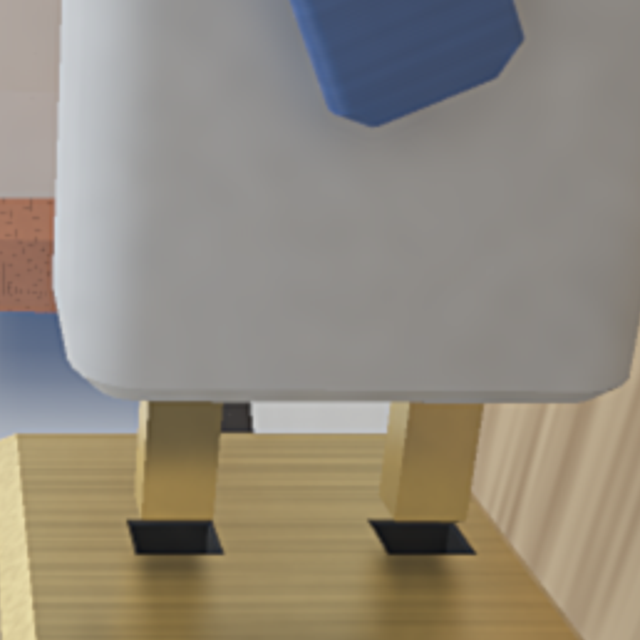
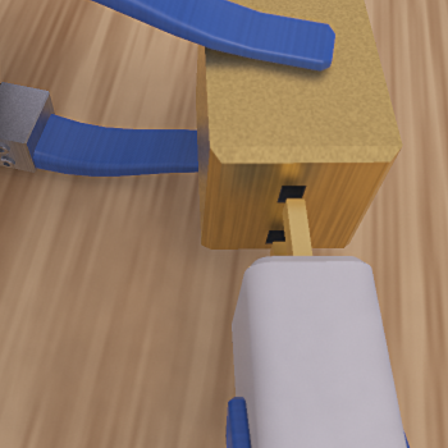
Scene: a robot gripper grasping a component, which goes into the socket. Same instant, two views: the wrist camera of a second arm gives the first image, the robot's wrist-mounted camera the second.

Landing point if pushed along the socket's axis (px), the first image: (294, 536)
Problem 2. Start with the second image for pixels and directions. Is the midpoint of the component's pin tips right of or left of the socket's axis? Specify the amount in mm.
0.1 mm right
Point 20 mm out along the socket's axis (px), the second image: (294, 297)
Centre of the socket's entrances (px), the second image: (284, 217)
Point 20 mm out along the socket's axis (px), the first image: (317, 329)
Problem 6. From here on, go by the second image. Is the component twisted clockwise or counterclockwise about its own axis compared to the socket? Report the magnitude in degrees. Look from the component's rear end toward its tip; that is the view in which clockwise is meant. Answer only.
0°
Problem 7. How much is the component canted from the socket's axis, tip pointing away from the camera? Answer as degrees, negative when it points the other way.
0
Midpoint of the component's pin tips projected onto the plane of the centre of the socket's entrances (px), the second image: (284, 216)
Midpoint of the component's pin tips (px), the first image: (297, 511)
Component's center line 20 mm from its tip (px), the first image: (318, 302)
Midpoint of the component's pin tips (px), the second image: (285, 225)
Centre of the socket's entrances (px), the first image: (297, 536)
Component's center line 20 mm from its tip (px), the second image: (295, 308)
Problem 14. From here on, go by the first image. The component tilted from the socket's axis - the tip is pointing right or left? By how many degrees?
0°
